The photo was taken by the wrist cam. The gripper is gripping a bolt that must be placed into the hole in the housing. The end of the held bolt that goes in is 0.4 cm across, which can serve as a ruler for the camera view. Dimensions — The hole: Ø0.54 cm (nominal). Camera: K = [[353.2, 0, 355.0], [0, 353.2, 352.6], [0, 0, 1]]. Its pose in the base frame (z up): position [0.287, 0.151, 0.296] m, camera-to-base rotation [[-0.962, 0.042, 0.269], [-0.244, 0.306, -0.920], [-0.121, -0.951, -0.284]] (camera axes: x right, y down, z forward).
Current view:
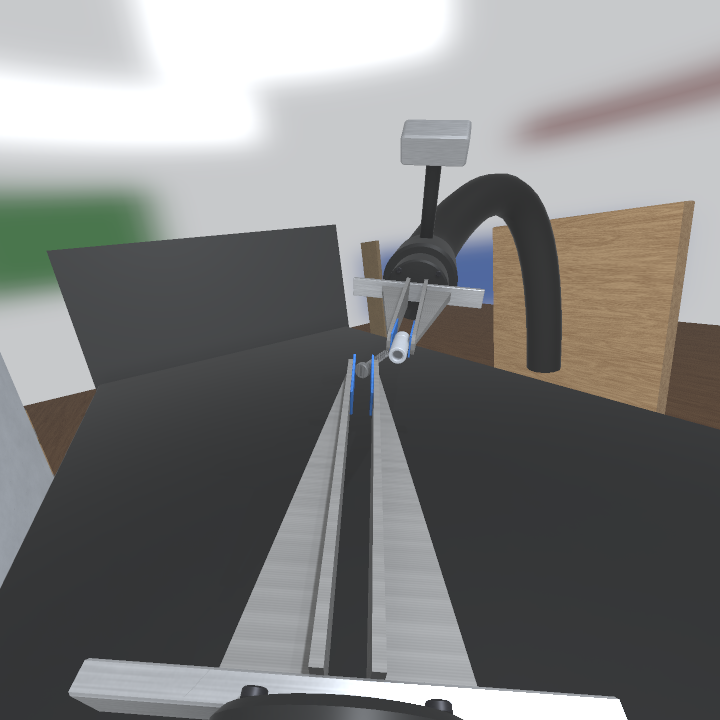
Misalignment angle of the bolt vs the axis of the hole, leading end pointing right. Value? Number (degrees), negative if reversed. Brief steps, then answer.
Leading end at (385, 353)
20 mm back along its center line: (367, 366)
If it were straight, that would be at (379, 370)
The difference has a component of 12.3 px left
At about 2.04 px/mm, that's 12.3 / 2.04 = 6.0 mm
Its back end leans asin(6.0 / 20) = 17° that way, so its leading end points right
Answer: 17

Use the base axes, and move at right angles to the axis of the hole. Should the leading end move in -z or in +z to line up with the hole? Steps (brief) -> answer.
Move right ≈ 6.4 mm, along [-0.92, -0.04, -0.39]
Move away from the camera ≈ 1.3 mm, along [0.39, -0.10, -0.92]
z: 6.4 × -0.39 + 1.3 × -0.92 = -3.7 mm
Answer: -z

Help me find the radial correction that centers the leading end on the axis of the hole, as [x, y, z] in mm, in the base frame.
[-5.4, -0.4, -3.6]

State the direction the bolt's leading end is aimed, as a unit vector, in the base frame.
[-0.29, -0.96, 0.01]

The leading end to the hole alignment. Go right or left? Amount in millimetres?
right, 6.4 mm

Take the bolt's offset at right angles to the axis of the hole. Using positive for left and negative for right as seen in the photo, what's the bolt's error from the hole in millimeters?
+6.4 mm

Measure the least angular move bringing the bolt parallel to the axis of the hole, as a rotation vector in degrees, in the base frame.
[-6, 2, 17]

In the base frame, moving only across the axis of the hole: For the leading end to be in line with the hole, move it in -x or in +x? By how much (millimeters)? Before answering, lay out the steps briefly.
Move right ≈ 6.4 mm, along [-0.92, -0.04, -0.39]
Move away from the camera ≈ 1.3 mm, along [0.39, -0.10, -0.92]
x: 6.4 × -0.92 + 1.3 × 0.39 = -5.4 mm
Answer: -x, 5.4 mm

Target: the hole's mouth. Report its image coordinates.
(397, 355)

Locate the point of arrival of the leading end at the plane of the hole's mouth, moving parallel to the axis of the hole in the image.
(386, 350)
